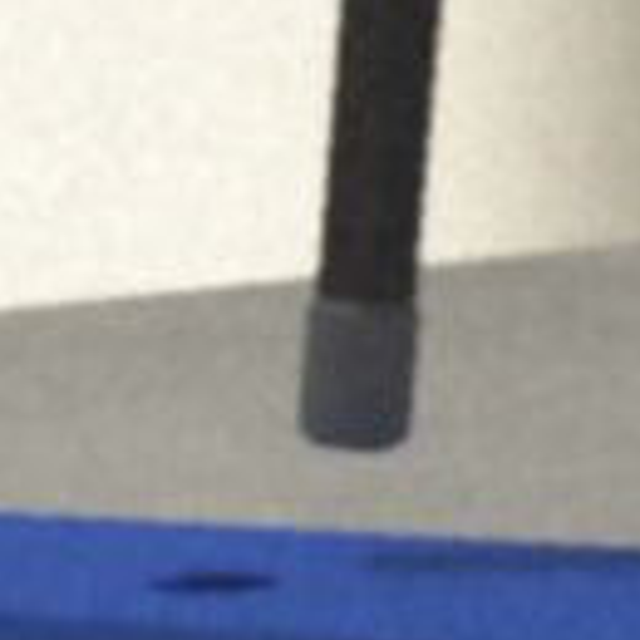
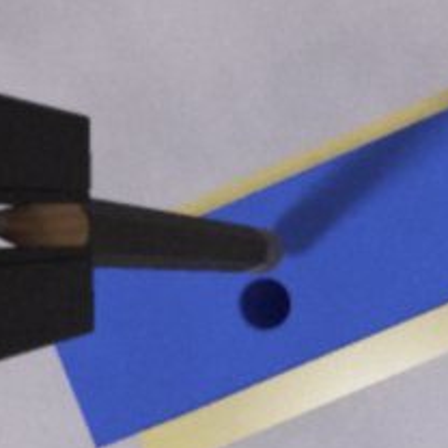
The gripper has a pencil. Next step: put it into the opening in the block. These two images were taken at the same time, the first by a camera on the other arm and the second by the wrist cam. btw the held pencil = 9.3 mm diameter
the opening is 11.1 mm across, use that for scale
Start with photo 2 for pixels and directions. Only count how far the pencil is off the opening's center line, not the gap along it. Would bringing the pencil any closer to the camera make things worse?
Yes
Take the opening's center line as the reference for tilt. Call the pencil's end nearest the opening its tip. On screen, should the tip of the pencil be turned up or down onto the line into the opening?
up
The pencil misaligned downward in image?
No
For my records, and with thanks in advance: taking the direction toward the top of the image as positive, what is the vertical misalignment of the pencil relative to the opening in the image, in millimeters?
+11.0 mm
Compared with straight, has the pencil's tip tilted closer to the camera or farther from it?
Farther from the camera.
